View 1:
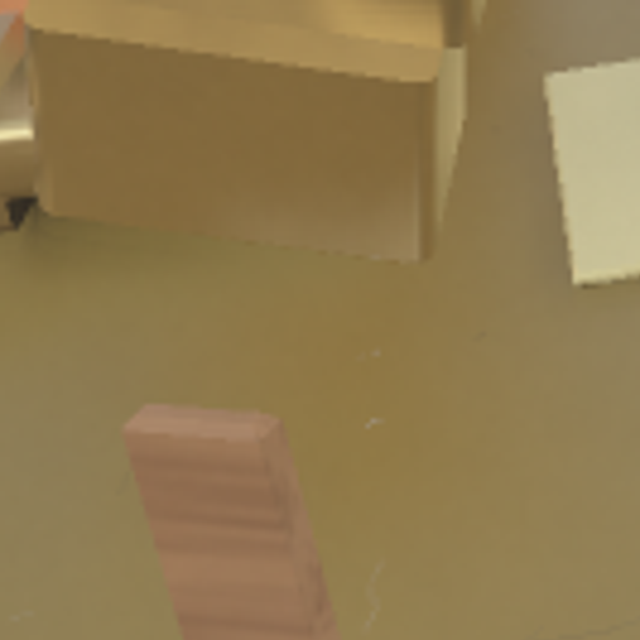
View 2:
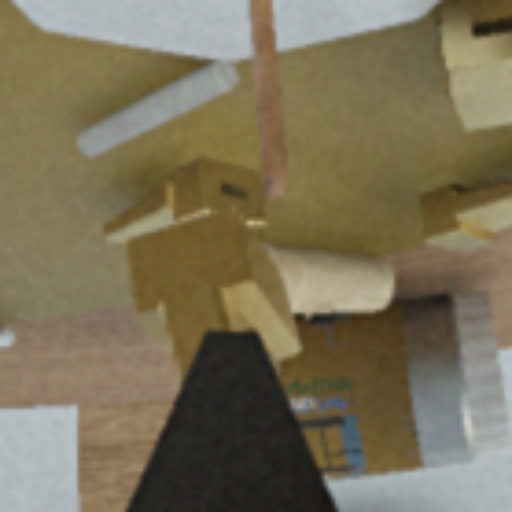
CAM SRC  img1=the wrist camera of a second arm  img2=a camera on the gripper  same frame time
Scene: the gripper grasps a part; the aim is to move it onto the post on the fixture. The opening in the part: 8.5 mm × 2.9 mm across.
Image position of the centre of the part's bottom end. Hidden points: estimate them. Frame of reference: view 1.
(256, 164)
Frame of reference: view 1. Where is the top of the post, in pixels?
(198, 413)
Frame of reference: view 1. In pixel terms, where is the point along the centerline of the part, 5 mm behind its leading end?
(254, 76)
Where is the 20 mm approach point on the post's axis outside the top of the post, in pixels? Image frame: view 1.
(88, 20)
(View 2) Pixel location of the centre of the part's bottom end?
(207, 261)
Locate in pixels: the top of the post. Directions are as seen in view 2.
(276, 188)
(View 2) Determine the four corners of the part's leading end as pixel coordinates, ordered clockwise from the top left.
(122, 238), (235, 202), (285, 280), (182, 313)
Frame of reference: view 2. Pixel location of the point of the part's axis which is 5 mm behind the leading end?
(214, 296)
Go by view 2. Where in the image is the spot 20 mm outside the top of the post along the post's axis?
(289, 345)
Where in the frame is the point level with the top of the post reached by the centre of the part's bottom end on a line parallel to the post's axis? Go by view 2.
(203, 188)
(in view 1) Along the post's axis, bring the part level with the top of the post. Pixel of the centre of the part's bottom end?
(300, 336)
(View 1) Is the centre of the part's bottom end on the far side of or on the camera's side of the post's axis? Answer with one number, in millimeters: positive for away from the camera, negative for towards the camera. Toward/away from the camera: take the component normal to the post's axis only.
7
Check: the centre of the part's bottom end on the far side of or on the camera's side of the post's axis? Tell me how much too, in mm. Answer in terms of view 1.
far side, 7 mm
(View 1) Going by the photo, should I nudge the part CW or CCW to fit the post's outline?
Nudge it 20° CW.
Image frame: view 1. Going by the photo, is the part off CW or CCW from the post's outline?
It's off 20° CCW.
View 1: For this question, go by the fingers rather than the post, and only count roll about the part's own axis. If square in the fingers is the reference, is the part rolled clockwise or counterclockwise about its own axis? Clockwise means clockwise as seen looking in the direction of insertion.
counterclockwise
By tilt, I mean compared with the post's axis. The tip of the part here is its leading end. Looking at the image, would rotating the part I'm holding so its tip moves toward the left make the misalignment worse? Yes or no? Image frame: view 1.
Yes
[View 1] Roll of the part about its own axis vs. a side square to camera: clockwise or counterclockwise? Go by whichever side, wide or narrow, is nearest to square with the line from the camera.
clockwise
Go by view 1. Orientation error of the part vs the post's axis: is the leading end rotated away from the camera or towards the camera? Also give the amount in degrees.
away, 15 degrees
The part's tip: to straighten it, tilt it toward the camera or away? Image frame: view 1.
Toward, by 15°.
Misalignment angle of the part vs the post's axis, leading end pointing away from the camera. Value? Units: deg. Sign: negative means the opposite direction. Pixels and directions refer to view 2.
17
